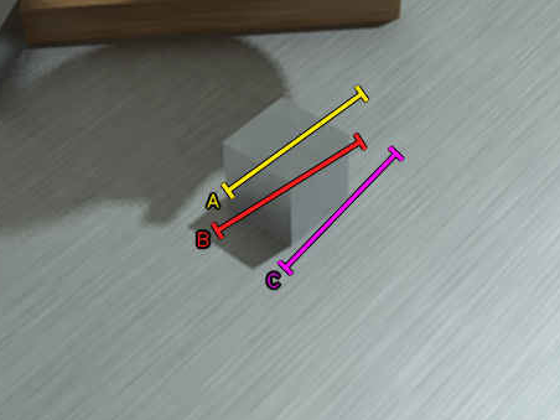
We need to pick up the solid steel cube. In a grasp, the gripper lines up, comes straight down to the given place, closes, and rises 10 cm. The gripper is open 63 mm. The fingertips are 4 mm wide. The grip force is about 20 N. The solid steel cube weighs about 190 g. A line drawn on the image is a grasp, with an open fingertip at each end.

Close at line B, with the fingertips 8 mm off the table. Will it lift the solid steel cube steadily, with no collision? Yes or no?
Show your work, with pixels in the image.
Open fingertips: (217, 230) and (360, 141)
Way in: clear.
The fingers overlap it by 21 mm from their tips.
Width at the pads: 29 mm
Once gripped, the pads press on it about 5° from head-on.
Weight: about 190 g
Center of mass: (286, 170), 1 mm horizontally from the middle of where it's gripped
The pads can hold that.
Answer: Yes
